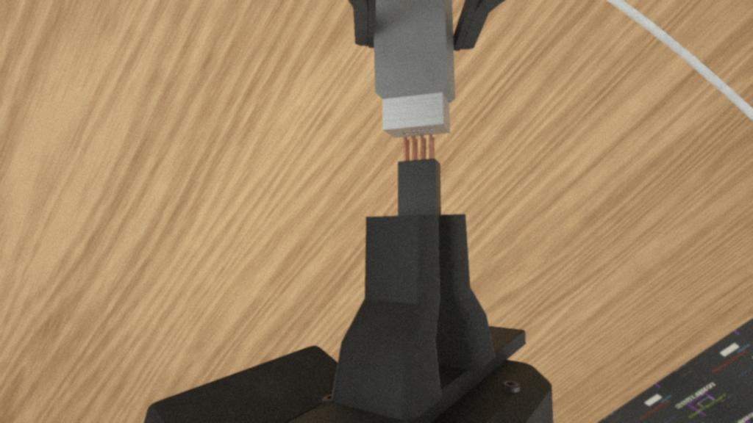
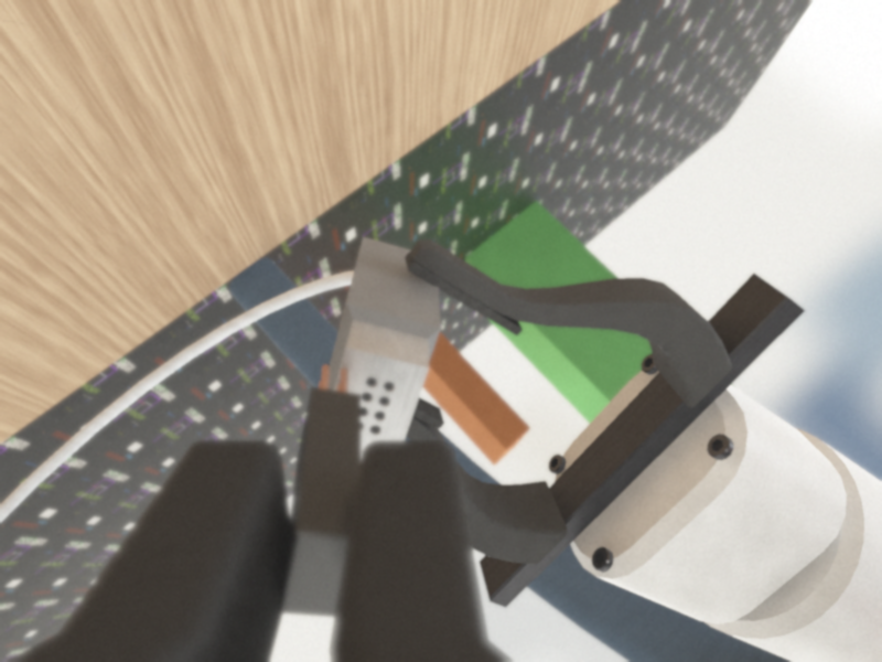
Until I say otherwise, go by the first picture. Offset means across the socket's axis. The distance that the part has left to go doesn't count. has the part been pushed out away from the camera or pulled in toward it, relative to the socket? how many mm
pushed out away from the camera, 6.4 mm
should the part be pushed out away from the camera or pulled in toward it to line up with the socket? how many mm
pulled in toward the camera, 6.4 mm
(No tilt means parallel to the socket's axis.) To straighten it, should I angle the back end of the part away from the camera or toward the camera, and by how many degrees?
Away from the camera, 5.3 degrees
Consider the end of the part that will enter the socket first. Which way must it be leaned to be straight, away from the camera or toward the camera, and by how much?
Toward the camera, 5.3°
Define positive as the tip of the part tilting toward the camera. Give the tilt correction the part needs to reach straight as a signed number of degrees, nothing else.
5.3
